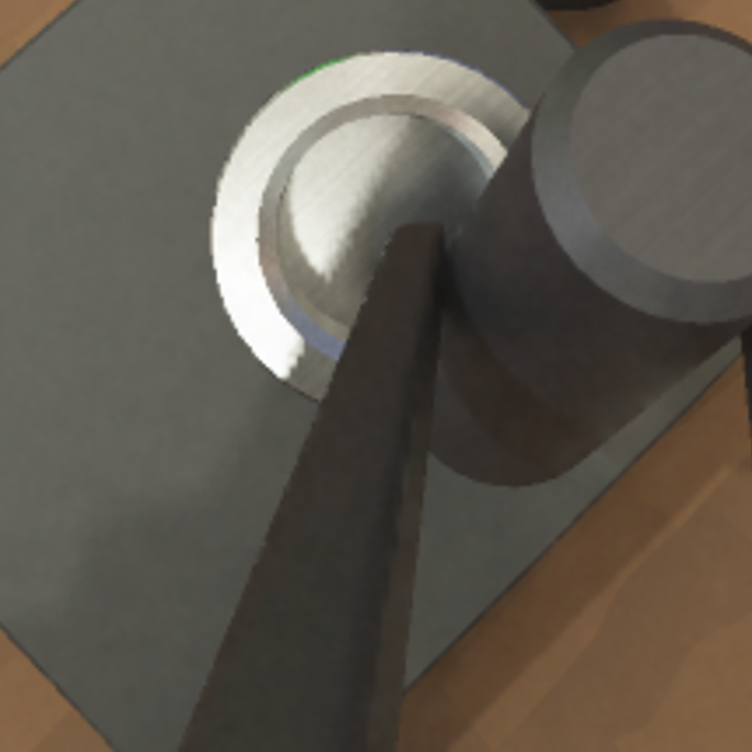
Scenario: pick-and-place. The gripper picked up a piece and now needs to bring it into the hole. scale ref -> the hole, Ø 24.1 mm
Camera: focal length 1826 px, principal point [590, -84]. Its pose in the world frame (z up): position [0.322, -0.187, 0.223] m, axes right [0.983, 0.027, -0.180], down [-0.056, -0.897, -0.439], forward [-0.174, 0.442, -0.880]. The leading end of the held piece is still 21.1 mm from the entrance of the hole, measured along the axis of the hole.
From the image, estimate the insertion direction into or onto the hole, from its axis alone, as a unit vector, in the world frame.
[-0.32, 0.32, -0.89]
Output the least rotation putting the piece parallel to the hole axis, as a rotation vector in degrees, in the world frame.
[19, -5, -9]
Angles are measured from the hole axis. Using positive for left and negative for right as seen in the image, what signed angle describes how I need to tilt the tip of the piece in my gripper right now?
-7°
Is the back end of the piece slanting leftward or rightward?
It slants rightward.
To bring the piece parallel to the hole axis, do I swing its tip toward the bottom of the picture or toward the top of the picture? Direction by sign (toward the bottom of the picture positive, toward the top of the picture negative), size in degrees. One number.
-21
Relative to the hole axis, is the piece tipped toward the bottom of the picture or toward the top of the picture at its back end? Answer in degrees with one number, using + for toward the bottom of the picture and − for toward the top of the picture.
-21
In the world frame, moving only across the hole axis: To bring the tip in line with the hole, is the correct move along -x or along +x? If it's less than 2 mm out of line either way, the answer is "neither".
-x
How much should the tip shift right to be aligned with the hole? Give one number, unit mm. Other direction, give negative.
-9
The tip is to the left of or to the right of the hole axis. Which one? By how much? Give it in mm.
9 mm right
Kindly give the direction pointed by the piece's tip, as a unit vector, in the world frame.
[-0.42, -0.04, -0.91]
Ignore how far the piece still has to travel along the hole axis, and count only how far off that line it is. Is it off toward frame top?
No
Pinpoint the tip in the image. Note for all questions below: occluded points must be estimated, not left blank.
[504, 374]
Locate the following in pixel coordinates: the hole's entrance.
[395, 231]
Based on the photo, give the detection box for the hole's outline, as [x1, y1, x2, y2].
[275, 113, 512, 352]
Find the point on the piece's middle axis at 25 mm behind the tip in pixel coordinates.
[571, 296]
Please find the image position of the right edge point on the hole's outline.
[513, 230]
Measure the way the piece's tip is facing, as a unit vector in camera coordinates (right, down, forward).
[-0.25, 0.46, 0.85]
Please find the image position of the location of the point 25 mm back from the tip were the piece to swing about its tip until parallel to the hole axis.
[535, 415]
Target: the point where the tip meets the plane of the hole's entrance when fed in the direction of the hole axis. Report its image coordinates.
[483, 347]
